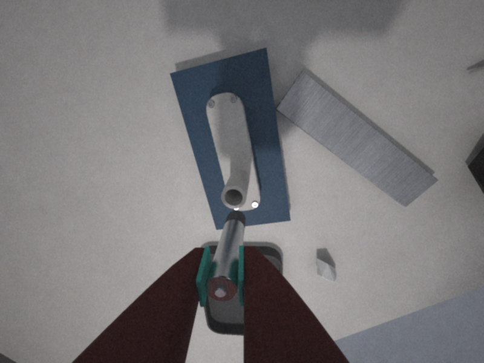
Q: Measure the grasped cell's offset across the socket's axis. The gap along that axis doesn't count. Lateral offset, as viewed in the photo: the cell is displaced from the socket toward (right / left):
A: Right
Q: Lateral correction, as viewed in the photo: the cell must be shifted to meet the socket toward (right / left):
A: Left
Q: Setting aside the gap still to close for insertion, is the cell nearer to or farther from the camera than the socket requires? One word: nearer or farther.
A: farther
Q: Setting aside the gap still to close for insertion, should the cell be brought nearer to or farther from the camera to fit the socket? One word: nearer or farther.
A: nearer
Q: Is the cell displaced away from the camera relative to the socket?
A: Yes
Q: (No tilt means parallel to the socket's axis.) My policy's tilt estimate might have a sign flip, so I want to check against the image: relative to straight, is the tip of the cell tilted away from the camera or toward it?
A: The tip is tilted away from the camera.
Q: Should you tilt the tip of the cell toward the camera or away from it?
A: toward
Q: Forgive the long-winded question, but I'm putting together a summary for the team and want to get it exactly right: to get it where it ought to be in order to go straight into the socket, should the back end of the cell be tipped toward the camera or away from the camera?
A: Away
